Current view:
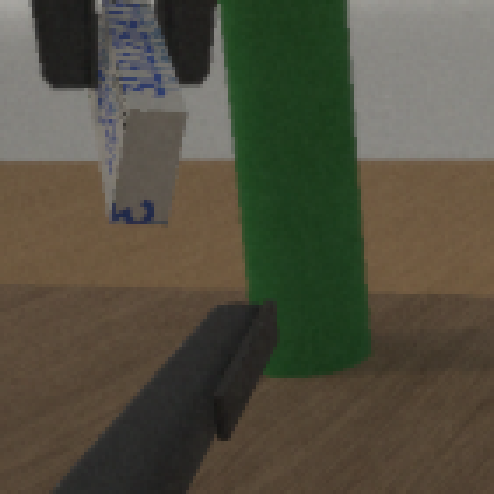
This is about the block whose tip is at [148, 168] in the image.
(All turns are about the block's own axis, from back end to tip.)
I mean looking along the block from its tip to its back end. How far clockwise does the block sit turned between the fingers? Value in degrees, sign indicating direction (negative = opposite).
7
